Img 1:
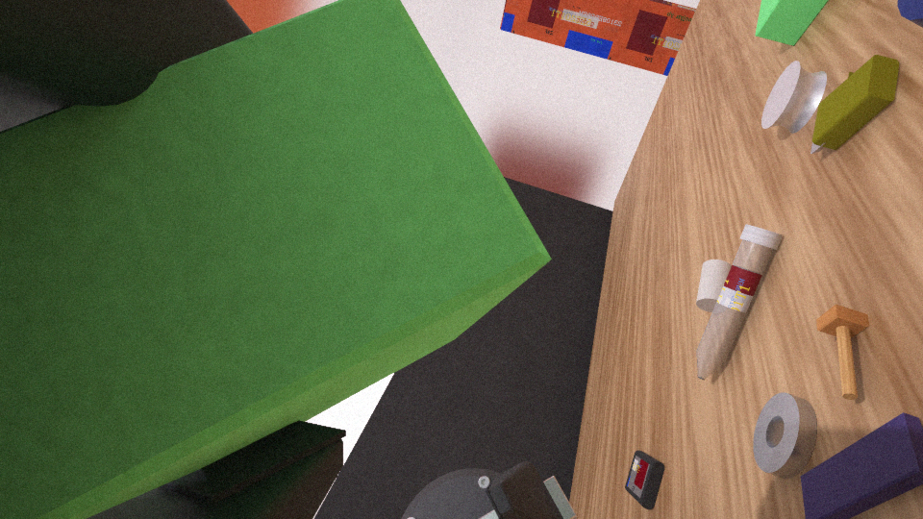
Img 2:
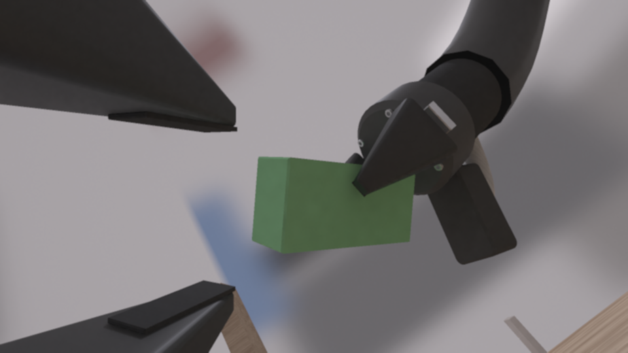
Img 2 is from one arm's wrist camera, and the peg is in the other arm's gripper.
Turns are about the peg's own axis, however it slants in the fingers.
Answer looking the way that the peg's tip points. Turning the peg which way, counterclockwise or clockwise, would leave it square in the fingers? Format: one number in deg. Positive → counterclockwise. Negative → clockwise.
-28
